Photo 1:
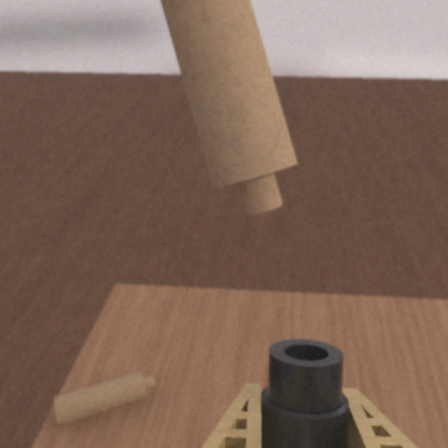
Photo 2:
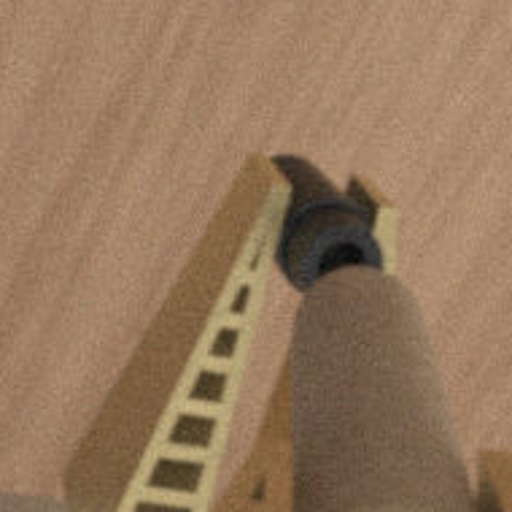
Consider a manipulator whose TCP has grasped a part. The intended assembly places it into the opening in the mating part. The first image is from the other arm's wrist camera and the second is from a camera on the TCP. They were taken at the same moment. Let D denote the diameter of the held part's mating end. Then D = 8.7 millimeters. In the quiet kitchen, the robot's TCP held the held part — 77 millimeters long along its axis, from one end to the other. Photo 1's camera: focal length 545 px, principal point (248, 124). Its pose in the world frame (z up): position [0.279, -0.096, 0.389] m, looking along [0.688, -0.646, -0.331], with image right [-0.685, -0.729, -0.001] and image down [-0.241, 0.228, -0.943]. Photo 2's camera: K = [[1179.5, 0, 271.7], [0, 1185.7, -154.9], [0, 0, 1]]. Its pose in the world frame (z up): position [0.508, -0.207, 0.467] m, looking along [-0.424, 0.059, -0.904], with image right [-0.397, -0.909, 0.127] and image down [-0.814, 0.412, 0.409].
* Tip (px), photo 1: (265, 209)
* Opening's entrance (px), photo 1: (306, 351)
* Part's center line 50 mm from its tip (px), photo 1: (207, 8)
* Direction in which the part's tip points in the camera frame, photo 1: [0.27, 0.96, -0.04]
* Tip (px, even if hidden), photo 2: (356, 313)
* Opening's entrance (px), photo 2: (342, 268)
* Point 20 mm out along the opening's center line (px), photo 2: (382, 314)
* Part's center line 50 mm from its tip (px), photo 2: (376, 471)
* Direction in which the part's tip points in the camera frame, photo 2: [0.02, 0.02, 1.00]
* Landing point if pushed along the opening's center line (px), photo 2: (297, 240)
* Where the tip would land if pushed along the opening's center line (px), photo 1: (259, 344)
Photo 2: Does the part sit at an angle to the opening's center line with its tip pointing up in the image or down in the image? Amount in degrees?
Down, 4.8 degrees
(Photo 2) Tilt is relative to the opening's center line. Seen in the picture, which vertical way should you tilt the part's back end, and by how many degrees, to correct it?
Down, 4.8°
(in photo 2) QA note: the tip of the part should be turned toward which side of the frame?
Left
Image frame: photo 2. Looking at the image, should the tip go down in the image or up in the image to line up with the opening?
Down
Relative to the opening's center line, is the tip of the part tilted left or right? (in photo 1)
Right
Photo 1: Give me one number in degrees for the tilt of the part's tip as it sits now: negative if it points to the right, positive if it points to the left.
-18.2°
